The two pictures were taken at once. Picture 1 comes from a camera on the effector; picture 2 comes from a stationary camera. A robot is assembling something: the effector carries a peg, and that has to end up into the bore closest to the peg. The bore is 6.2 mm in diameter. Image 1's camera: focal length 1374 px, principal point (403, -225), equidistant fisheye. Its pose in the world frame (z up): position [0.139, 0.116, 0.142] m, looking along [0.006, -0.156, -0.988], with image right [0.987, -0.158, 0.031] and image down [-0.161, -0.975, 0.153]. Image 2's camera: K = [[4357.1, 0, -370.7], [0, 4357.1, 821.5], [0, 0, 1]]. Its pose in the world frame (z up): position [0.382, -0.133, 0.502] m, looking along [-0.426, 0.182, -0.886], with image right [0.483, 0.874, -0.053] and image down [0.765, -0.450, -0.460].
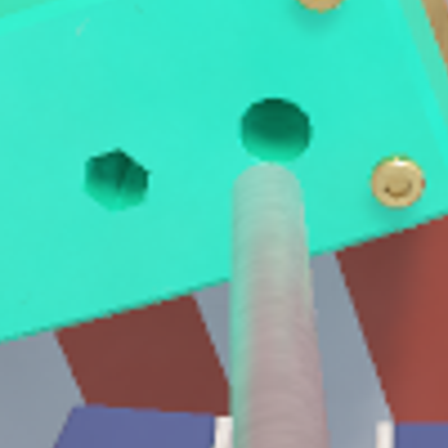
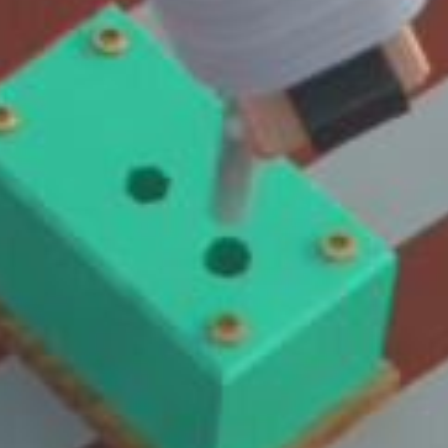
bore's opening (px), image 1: (275, 132)
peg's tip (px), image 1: (266, 195)
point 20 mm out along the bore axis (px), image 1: (259, 241)
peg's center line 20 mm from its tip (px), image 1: (273, 329)
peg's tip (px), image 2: (227, 207)
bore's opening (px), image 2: (226, 256)
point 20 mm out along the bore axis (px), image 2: (237, 164)
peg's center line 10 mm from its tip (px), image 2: (235, 165)
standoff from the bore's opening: 11.2 mm
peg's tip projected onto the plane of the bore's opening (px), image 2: (221, 257)
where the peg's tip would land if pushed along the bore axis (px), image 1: (274, 138)
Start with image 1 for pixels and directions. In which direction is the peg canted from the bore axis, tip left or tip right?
left
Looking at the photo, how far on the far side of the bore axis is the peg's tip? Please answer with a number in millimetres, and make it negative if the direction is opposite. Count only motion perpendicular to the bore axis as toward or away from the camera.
0.6
